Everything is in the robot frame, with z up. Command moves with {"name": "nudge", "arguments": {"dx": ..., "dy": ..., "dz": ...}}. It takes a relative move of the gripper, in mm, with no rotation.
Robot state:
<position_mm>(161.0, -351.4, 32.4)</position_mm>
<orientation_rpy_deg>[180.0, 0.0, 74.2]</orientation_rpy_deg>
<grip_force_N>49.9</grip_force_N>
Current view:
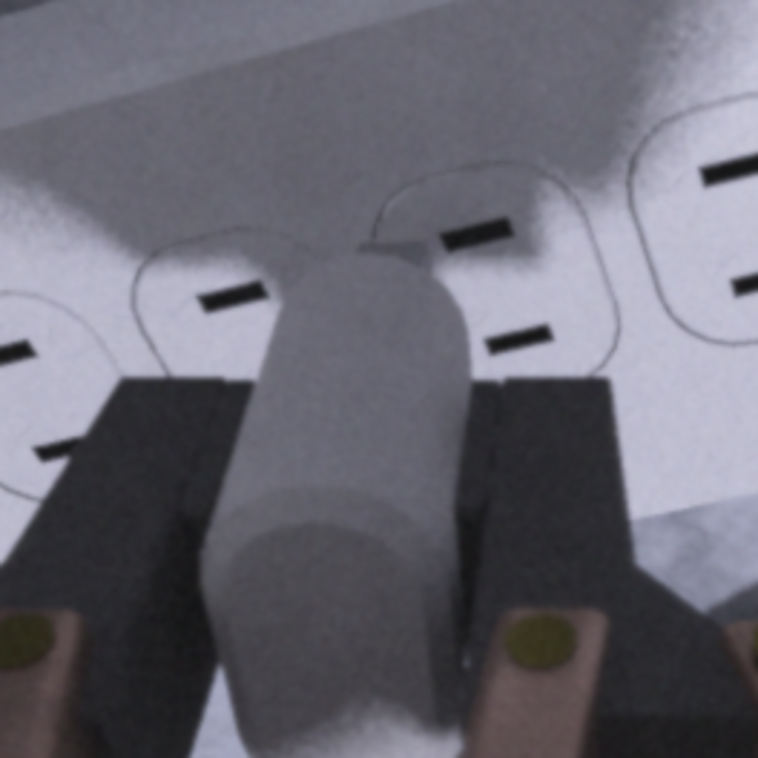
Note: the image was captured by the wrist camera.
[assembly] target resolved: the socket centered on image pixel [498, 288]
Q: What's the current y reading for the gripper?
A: -351.4 mm

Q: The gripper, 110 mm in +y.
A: {"name": "nudge", "arguments": {"dx": 0.0, "dy": 110.0, "dz": 0.0}}

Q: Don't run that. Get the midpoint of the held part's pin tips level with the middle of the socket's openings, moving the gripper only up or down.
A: {"name": "nudge", "arguments": {"dx": 0.0, "dy": 0.0, "dz": -3.3}}
